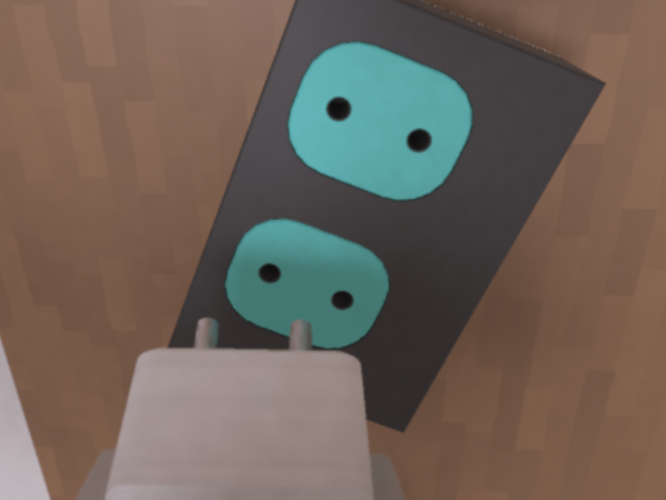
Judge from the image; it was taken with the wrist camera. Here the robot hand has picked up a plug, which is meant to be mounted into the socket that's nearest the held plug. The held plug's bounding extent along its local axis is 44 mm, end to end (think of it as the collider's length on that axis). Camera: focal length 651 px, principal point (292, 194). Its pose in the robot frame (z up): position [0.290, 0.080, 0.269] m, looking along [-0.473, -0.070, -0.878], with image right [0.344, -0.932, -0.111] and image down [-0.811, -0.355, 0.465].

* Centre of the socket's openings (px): (306, 286)
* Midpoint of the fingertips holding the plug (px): (246, 461)
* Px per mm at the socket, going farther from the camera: 3.6
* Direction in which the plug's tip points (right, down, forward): [0.00, -0.61, 0.79]
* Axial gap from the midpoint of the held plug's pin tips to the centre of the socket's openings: 25.1 mm
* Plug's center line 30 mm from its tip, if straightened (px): (231, 426)
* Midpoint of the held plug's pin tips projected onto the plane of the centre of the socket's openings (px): (267, 266)
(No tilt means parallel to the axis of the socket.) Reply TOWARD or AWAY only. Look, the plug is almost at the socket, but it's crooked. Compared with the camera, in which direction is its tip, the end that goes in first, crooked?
TOWARD
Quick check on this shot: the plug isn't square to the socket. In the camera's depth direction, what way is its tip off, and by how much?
Toward the camera, 15°
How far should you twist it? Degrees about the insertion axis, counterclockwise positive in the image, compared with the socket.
-19
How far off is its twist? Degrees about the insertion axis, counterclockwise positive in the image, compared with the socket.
+19
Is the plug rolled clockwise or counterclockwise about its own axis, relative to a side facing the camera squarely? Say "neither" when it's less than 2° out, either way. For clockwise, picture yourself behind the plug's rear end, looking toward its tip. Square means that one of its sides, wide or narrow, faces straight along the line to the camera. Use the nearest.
Counterclockwise
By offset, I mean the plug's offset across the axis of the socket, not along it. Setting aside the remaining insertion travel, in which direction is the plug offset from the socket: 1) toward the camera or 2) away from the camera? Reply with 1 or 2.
1
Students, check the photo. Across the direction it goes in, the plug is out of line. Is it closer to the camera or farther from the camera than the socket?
Closer
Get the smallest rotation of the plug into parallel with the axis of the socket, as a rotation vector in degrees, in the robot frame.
[-9, 13, 1]
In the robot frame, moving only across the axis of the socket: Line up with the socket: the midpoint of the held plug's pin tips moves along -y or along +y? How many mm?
-y, 10.6 mm
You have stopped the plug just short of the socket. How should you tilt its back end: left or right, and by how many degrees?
Left, 6°
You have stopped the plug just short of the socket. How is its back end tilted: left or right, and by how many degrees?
Right, 6°
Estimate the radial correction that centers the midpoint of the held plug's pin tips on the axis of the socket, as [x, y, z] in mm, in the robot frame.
[-1.6, -10.6, 0.2]
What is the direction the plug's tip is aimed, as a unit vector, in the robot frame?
[0.12, 0.16, -0.98]
